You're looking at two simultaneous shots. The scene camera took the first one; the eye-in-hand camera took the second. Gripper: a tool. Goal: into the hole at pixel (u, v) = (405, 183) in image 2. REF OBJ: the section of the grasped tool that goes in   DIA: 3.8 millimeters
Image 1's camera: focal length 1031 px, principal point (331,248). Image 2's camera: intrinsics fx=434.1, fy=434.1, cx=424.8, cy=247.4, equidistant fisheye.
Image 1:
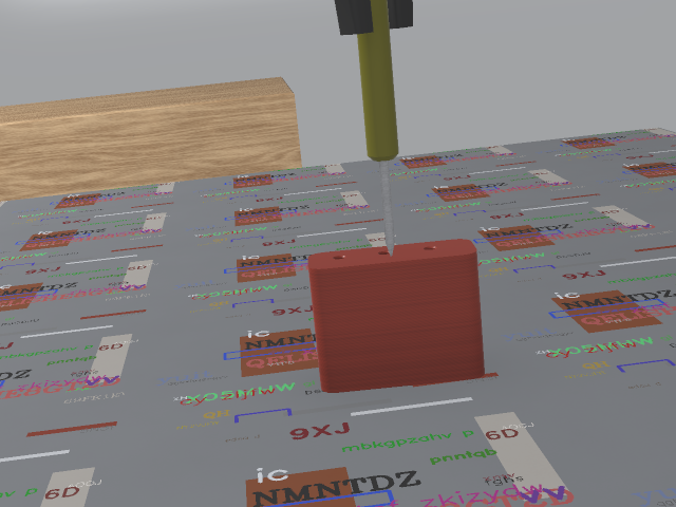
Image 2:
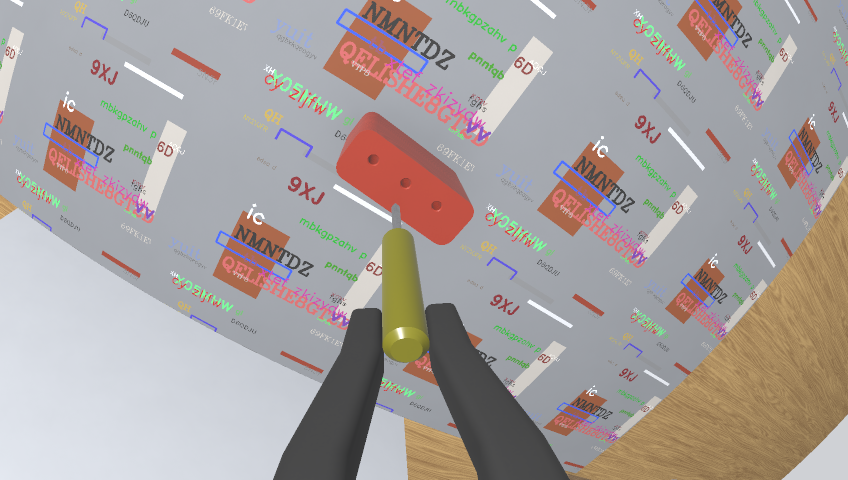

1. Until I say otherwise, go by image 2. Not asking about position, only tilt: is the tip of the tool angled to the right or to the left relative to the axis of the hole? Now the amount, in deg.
0 degrees
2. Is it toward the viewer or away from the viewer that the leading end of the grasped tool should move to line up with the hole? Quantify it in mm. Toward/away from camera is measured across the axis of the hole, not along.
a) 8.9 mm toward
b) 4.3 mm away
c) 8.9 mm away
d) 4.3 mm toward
a
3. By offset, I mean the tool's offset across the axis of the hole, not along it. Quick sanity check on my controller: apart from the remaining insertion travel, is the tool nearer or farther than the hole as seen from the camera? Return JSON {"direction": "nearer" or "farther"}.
{"direction": "farther"}
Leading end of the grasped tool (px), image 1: (391,256)
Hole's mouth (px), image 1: (384,252)
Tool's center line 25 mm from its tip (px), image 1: (386,193)
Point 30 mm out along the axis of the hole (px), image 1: (378,179)
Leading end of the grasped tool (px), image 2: (395,203)
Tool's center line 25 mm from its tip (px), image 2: (396,225)
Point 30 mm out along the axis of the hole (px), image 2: (409,207)
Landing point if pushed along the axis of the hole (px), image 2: (395,202)
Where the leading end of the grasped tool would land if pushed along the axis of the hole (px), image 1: (391,258)
